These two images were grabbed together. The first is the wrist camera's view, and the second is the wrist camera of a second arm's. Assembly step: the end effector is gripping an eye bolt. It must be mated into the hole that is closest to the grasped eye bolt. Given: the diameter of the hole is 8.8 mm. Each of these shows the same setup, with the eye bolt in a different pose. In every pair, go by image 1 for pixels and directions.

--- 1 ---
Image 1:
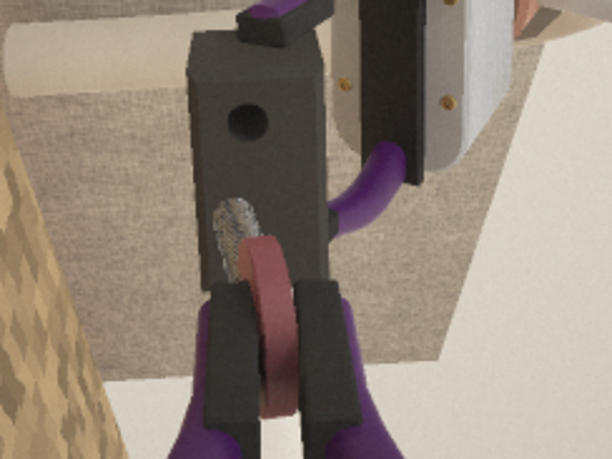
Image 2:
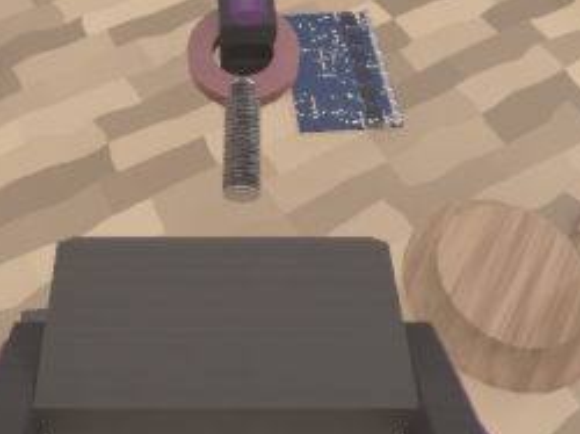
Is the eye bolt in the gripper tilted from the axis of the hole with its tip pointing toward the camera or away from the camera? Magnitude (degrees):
3° away
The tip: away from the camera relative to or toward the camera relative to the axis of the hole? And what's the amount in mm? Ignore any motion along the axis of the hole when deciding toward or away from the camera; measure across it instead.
11 mm away
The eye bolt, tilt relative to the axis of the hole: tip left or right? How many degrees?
9° left

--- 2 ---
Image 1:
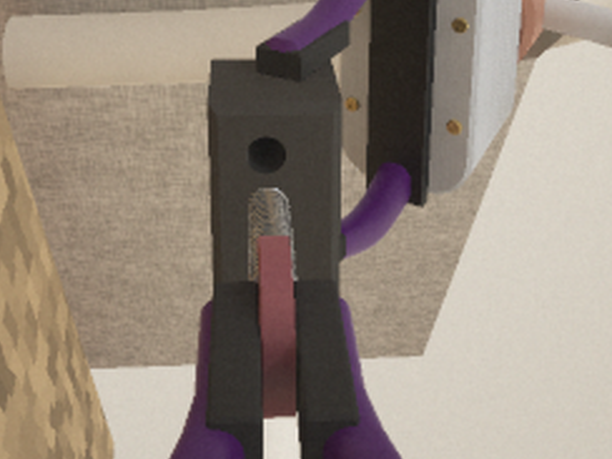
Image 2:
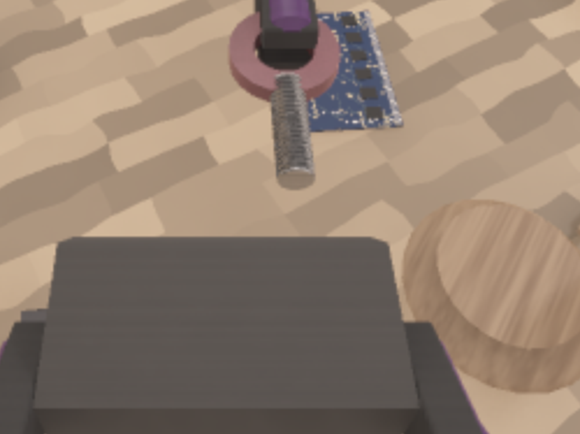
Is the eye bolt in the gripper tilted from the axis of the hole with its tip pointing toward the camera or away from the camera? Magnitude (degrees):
0°
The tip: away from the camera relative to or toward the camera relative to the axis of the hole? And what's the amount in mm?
0 mm
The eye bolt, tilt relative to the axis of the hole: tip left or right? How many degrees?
0°

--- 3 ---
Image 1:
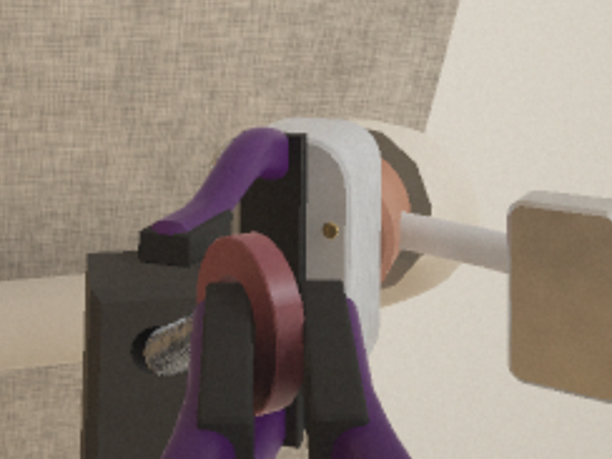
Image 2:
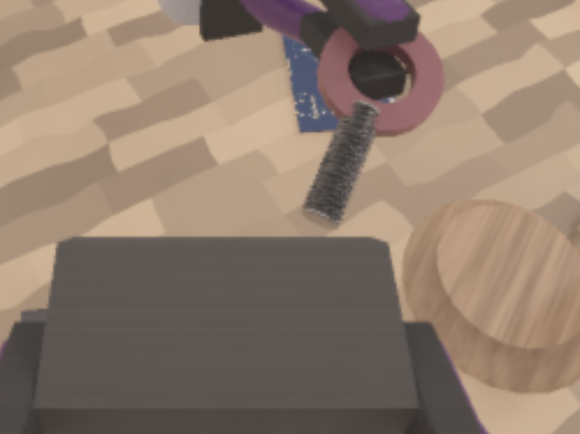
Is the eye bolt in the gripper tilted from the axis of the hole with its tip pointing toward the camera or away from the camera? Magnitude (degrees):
22° away
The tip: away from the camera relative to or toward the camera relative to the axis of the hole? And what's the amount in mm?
3 mm toward
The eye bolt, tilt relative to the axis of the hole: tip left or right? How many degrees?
23° left

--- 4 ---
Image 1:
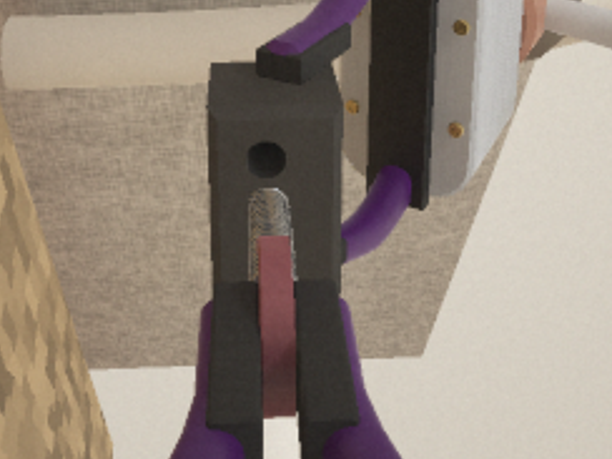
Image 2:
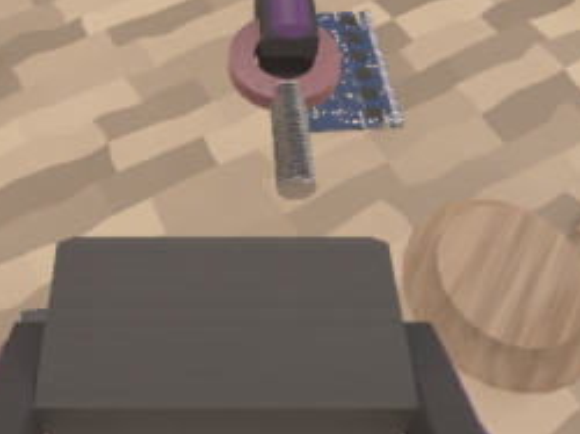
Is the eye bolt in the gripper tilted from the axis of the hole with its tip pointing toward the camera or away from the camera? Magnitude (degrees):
0°
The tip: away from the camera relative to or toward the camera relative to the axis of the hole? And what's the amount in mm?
0 mm
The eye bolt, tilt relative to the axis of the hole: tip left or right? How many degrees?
0°
